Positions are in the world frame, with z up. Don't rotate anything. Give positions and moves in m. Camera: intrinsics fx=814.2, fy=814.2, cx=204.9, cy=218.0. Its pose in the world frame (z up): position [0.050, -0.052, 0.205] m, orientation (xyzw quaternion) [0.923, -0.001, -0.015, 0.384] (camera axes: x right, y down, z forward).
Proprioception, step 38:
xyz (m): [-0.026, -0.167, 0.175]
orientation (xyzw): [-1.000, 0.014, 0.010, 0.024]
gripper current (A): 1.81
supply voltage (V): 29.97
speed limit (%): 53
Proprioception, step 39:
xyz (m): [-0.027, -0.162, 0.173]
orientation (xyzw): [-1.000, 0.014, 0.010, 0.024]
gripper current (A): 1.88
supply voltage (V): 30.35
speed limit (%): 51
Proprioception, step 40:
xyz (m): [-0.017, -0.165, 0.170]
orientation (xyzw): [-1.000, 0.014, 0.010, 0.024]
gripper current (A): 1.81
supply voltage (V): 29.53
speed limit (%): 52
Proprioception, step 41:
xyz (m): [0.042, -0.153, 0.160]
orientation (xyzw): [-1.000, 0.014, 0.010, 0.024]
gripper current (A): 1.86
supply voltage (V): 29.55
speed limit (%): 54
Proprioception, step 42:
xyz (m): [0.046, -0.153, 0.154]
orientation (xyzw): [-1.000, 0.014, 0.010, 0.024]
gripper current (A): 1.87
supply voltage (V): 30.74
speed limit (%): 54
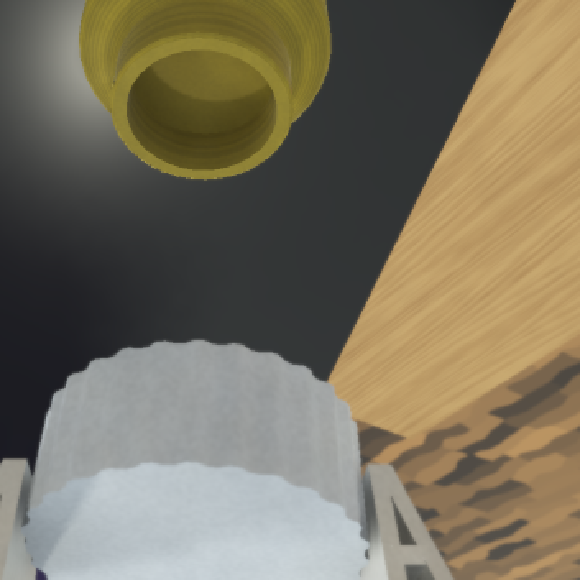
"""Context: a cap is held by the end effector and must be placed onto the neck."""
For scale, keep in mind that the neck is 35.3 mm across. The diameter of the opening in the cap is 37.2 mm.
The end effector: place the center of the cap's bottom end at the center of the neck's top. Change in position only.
[-0.002, 0.005, -0.066]
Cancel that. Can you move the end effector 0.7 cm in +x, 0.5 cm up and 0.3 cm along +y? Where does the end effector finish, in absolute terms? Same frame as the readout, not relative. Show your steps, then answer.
Now at [0.046, -0.153, 0.154]
Move by [0.007, 0.003, 0.005]
x: 0.046 + 0.007 = 0.053
y: -0.153 + 0.003 = -0.150
z: 0.154 + 0.005 = 0.159
Answer: [0.053, -0.150, 0.159]
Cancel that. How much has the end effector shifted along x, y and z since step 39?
[0.073, 0.009, -0.019]
